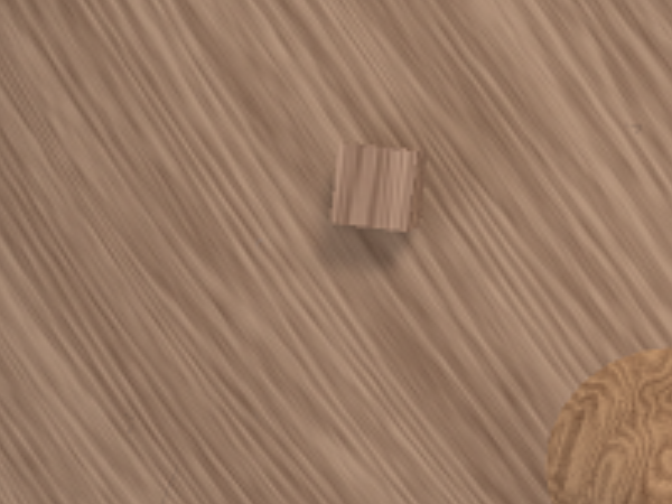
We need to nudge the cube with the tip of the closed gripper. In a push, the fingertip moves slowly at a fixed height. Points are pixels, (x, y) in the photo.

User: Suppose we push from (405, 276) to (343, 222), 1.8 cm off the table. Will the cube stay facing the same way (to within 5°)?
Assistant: No
